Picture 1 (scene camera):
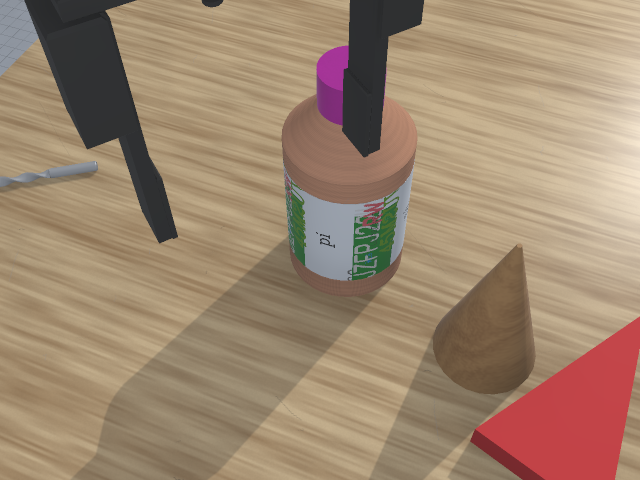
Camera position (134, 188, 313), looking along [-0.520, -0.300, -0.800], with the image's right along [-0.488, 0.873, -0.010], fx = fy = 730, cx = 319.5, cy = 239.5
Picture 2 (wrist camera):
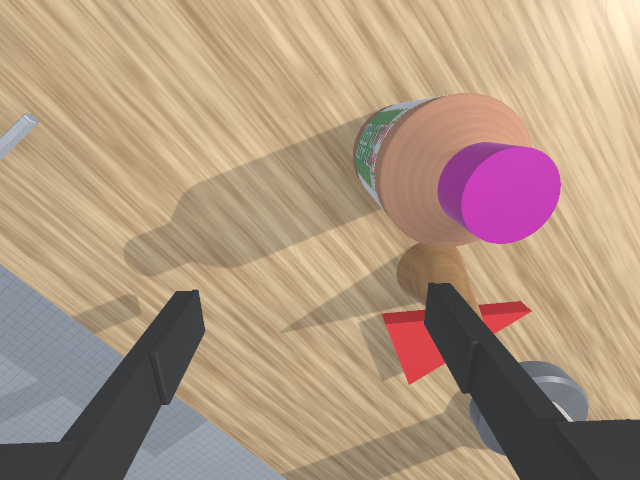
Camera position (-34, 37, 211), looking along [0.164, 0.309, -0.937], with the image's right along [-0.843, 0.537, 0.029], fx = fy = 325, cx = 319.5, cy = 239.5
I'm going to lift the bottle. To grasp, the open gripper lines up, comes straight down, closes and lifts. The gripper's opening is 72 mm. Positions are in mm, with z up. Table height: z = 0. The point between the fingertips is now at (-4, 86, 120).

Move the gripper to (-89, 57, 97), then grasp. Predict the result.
The fingers miss it, and close on air.

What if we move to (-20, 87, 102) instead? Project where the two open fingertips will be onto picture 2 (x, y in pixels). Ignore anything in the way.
(252, 264) and (447, 259)

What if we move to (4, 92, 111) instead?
(203, 317) and (403, 311)
